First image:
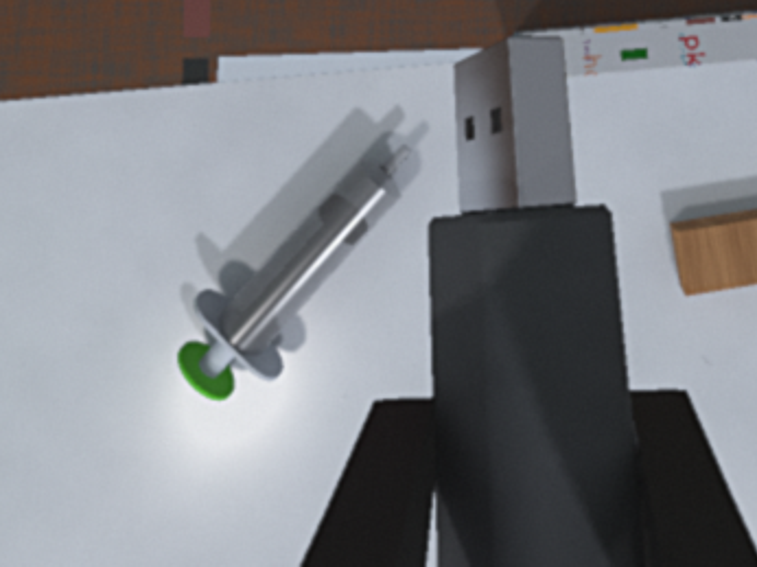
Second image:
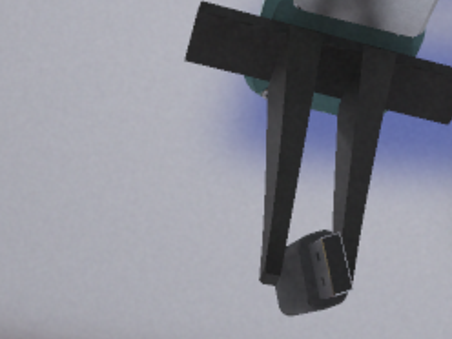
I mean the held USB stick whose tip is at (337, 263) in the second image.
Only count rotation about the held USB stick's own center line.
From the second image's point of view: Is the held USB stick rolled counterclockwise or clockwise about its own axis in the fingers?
Counterclockwise
